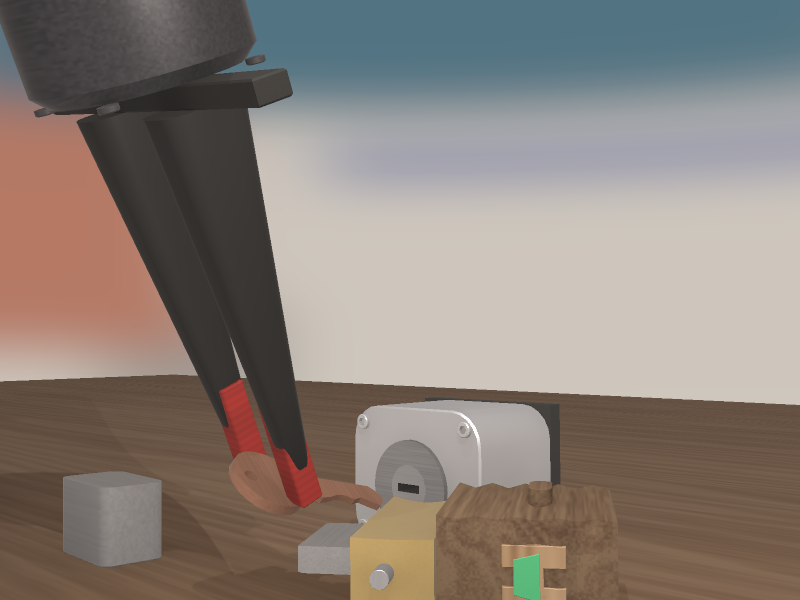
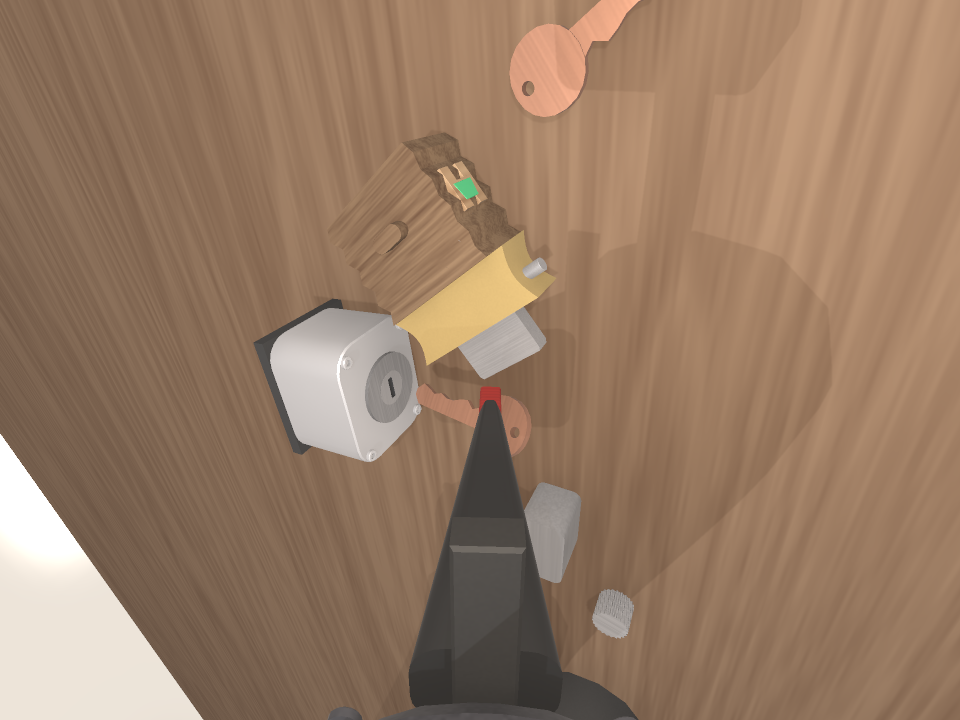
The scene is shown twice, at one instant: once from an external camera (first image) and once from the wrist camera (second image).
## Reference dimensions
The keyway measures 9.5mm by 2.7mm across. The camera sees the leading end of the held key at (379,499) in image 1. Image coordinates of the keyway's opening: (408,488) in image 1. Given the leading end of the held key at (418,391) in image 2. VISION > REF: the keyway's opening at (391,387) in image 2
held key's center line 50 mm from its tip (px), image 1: (252,480)
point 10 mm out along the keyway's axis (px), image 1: (386,492)
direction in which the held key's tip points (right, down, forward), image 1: [0.69, 0.24, 0.68]
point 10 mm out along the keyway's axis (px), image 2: (410,391)
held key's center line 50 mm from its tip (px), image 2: (513,431)
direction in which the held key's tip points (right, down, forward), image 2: [-0.76, -0.25, 0.60]
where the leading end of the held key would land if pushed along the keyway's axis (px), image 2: (394,386)
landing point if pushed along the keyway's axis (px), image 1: (406,494)
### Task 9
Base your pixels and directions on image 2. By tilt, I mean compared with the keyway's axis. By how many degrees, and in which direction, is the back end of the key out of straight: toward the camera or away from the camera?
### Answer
10°, toward the camera
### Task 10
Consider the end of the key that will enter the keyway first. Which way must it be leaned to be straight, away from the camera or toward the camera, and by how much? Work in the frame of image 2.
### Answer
Toward the camera, 10°
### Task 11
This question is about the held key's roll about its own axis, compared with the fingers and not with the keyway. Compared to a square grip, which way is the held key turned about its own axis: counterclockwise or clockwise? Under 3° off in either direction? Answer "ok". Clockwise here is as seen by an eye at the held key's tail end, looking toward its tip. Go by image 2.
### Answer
clockwise
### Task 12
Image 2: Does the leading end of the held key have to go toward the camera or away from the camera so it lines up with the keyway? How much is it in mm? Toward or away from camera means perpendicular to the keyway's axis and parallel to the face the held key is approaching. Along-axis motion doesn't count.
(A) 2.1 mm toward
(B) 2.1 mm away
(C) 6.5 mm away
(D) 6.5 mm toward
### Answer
A
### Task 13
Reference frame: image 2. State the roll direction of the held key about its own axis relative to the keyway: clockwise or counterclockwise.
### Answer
clockwise
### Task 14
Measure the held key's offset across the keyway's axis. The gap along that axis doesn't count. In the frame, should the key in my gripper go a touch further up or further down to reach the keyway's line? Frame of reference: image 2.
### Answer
down
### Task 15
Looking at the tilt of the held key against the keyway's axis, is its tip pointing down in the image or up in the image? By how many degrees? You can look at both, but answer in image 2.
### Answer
up, 9°
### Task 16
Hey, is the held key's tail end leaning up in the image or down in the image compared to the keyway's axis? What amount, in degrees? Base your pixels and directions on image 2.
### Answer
down, 9°
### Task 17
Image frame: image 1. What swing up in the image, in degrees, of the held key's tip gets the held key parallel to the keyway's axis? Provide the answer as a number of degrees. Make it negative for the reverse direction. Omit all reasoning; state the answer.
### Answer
13
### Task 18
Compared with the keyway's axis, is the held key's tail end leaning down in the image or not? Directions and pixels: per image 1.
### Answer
no
